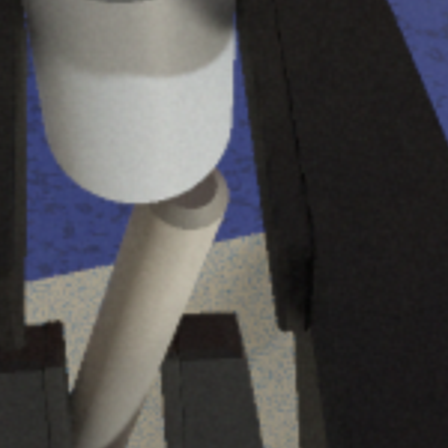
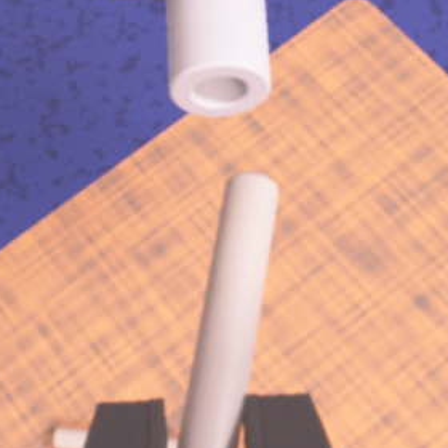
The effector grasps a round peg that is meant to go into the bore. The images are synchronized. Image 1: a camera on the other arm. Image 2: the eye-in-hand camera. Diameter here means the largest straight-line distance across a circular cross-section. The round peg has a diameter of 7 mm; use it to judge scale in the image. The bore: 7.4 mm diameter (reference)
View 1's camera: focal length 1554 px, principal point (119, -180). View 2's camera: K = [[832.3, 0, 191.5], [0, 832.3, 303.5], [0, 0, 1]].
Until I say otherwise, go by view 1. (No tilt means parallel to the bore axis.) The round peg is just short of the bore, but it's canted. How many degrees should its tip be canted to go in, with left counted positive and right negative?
+12°

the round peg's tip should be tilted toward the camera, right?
yes

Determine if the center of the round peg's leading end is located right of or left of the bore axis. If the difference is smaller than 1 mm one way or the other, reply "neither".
right

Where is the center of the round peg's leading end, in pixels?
(188, 182)

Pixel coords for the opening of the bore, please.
(138, 117)

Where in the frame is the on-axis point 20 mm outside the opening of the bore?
(146, 229)

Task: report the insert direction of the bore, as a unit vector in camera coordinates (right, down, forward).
[-0.04, -0.61, -0.79]

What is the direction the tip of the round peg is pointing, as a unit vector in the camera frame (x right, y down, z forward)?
[0.17, -0.69, -0.71]

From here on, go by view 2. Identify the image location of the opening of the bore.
(220, 92)

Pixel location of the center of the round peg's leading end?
(253, 180)

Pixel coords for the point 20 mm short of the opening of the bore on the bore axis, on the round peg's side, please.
(228, 232)

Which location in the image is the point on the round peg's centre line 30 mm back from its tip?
(215, 402)

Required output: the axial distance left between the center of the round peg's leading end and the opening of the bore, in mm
13 mm

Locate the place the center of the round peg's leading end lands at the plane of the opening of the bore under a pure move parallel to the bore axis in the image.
(247, 93)

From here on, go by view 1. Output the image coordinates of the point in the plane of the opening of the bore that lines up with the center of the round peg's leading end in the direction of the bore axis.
(187, 107)
